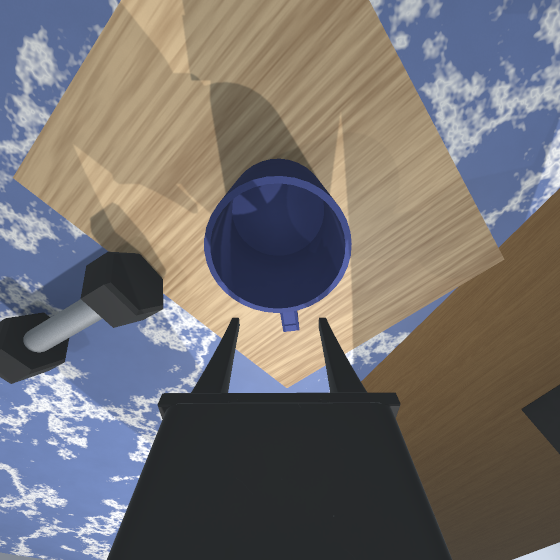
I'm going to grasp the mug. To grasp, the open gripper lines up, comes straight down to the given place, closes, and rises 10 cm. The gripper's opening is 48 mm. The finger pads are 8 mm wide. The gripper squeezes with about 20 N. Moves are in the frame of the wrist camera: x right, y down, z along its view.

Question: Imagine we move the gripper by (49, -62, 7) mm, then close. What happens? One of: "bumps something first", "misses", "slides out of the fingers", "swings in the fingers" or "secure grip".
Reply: secure grip

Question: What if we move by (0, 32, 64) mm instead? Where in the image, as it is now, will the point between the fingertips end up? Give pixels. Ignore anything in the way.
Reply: (279, 348)

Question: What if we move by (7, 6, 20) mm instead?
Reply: (288, 325)

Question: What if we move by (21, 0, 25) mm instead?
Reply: (309, 316)

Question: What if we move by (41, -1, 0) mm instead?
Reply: (346, 319)

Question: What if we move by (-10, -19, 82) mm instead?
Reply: (268, 286)

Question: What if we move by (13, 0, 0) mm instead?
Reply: (300, 321)

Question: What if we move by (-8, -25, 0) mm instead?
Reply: (265, 280)
